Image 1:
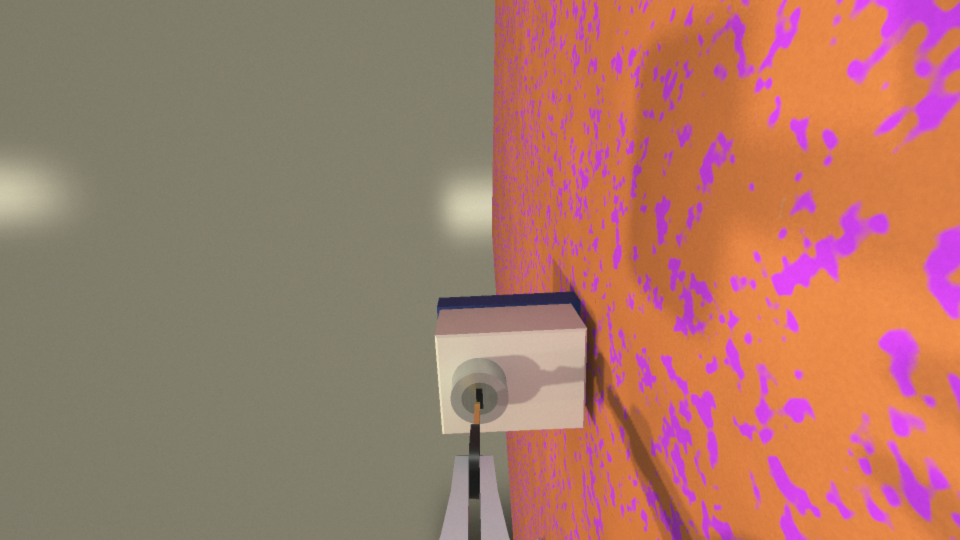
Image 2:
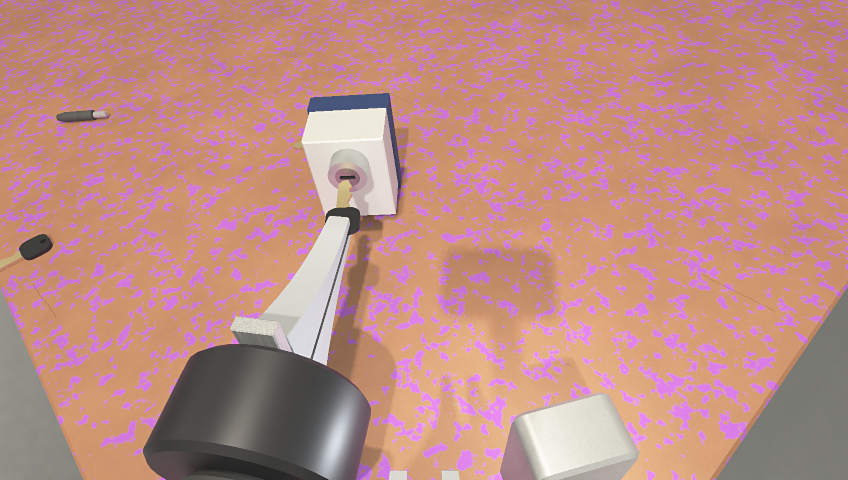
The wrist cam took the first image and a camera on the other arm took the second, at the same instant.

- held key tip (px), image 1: x=477, y=405
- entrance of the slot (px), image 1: x=479, y=398
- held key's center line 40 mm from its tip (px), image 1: x=473, y=475
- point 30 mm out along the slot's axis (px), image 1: x=481, y=450
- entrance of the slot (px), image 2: x=347, y=177
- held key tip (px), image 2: x=346, y=181
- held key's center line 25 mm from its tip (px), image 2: x=343, y=211
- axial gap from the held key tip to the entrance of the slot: 4 mm
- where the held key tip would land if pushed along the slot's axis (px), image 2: x=347, y=176
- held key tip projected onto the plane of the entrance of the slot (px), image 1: x=477, y=398
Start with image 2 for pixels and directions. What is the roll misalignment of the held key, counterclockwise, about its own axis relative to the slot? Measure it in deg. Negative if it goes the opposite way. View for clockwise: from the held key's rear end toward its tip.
-3
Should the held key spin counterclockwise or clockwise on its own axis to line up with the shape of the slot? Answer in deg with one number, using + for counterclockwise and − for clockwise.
+3
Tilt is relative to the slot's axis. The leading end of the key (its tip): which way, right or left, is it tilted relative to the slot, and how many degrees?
Left, 3°
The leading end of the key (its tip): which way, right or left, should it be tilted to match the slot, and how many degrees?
Right, 3°
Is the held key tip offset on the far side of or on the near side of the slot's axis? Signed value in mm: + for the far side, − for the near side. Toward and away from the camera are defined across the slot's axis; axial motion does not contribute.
-1
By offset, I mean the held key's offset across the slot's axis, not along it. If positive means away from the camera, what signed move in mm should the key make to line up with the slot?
+1 mm
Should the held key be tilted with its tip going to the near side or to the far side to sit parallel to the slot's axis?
near side
